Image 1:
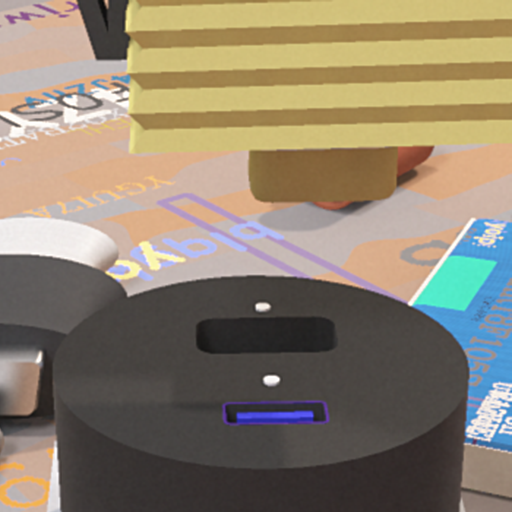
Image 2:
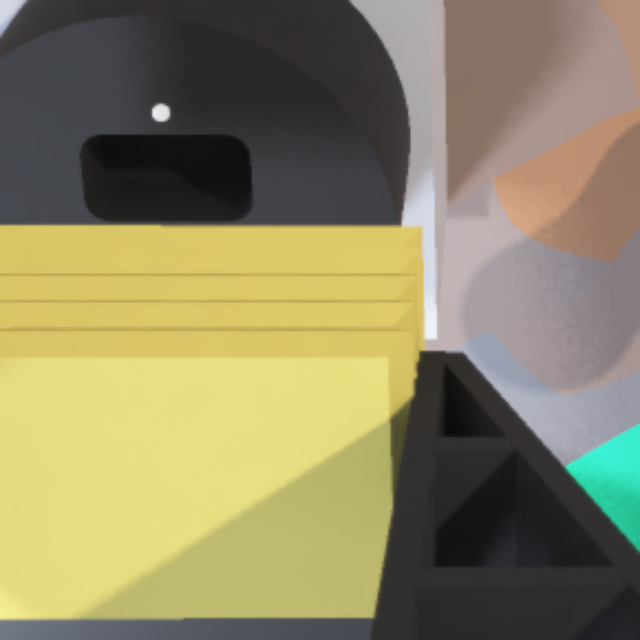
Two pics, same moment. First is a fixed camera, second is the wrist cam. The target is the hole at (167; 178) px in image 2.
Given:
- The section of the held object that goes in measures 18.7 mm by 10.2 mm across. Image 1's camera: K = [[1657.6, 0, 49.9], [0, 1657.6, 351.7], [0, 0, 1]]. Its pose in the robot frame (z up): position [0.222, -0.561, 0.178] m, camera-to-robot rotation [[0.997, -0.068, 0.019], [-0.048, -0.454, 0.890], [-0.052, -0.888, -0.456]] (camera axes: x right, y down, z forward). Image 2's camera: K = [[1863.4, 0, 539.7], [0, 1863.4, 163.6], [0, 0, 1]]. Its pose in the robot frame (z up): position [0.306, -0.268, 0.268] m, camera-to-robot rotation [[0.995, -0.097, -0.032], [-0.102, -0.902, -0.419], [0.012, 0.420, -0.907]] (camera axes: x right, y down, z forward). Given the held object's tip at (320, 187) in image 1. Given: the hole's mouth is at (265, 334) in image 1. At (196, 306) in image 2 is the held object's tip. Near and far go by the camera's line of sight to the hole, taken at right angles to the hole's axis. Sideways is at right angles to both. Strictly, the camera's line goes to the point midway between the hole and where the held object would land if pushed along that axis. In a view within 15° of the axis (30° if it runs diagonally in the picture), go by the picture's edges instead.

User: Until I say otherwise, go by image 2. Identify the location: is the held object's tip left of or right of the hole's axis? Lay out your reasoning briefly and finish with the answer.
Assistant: Tip at (196, 306), hole at (167, 178)
Gap along the axis ≈ 23.3 mm
Pushed straight in, it lands at (227, 208)
Its miss has a component of 67.4 px right
Scale that way ≈ 8.75 px/mm
Offset = 67.4 / 8.75 = 7.7 mm
Final answer: right

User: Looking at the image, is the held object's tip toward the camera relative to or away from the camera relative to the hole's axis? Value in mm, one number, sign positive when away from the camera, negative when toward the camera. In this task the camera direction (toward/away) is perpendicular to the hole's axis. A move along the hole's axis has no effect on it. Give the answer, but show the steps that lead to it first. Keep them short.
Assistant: Image 2: tip at (196, 306), hole at (167, 178)
Image 1: tip at (320, 187), hole at (265, 334)
Let g be the gap along the axis, d the offset away from image 2's camera, and s the offset to the right in image 2
s ≈ 7.7 mm
In image 2 it looks 11.4 mm out along the axis: 0.46 g + 0.89 d - 0.03 s = 11.4
In image 1 it looks 19.3 mm out along the axis: 0.89 g - 0.43 d - 0.14 s = 19.3
Solving: g = 23.4 mm, d = 1.0 mm
Final answer: 1.0
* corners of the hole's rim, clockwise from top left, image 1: (194, 318), (333, 315), (340, 351), (196, 354)
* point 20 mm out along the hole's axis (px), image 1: (266, 201)
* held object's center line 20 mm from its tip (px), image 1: (324, 38)
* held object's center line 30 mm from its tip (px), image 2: (145, 468)
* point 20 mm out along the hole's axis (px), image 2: (134, 259)
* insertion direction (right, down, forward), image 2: [-0.01, -0.42, 0.91]
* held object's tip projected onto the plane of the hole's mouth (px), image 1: (317, 346)
